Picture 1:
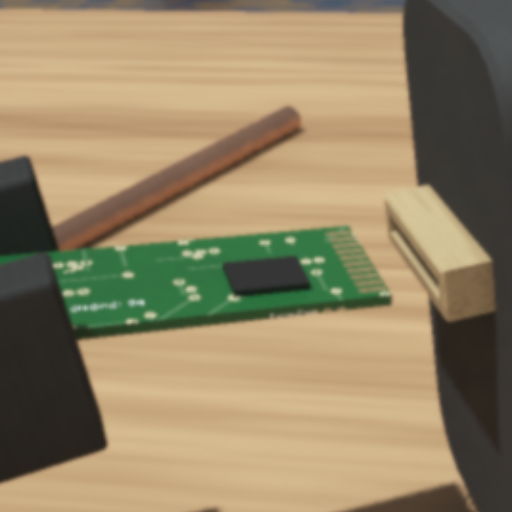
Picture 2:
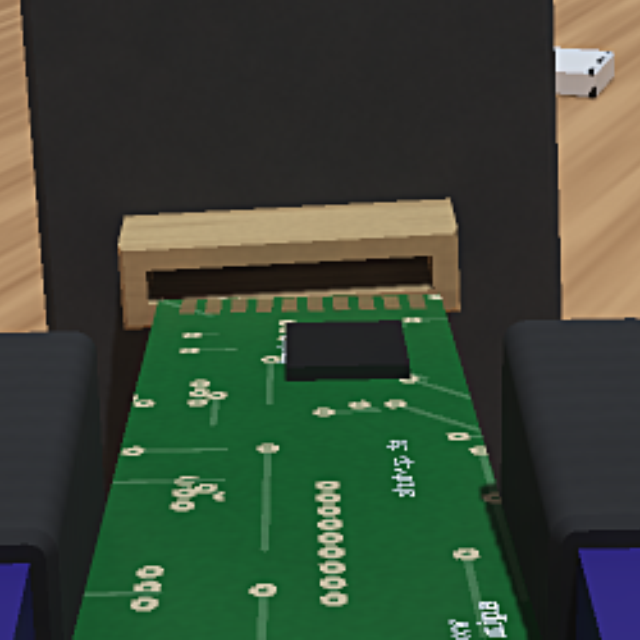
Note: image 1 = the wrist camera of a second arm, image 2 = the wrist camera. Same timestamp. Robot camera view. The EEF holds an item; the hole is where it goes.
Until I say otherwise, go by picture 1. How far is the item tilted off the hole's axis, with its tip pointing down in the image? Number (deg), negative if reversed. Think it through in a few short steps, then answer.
Tip at (369, 263)
30 mm back along its center line: (145, 286)
If it were straight, that would be at (148, 311)
The difference has a component of 25.3 px up in the image
At about 7.69 px/mm, that's 25.3 / 7.69 = 3.3 mm
Its back end leans asin(3.3 / 30) = 6° that way, so its tip points down in the image
So: 6

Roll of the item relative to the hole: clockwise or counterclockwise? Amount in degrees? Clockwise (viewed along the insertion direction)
2° clockwise

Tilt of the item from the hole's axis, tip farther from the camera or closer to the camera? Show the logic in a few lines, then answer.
If it were straight, the item would be seen about 79° from end-on
It's seen about 76° from end-on
Its back end leans 79 - 76 = 3° closer to the camera, so its tip points farther from the camera
So: Farther

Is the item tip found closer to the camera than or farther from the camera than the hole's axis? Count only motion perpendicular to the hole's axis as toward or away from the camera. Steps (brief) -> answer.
Picture 1: tip at (369, 263), hole at (412, 254)
Picture 2: tip at (299, 306), hole at (289, 280)
Let g be the gap along the axis, d the offset away from picture 1's camera, and s the offset downward in picture 1
s ≈ -0.1 mm
In picture 1 it looks 6.0 mm out along the axis: 0.98 g + 0.22 d = 6.0
In picture 2 it looks 0.7 mm across the axis (right is positive): -0.88 d + 0.48 s = 0.7
Solving: g = 6.3 mm, d = -0.8 mm
So: Closer

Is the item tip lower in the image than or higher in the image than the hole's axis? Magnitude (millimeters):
0.1 mm higher

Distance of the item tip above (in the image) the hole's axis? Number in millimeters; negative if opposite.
0.1
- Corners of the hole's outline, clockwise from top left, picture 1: (388, 213), (437, 280), (439, 300), (390, 232)
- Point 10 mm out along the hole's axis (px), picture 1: (343, 270)
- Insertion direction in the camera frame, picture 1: [0.92, -0.19, 0.33]
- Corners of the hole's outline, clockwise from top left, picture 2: (145, 271), (432, 255), (433, 289), (148, 304)
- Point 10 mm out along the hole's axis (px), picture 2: (290, 332)
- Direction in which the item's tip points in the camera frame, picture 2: [-0.01, -0.05, 1.00]
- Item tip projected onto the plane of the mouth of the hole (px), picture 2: (298, 274)
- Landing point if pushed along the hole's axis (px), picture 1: (414, 253)
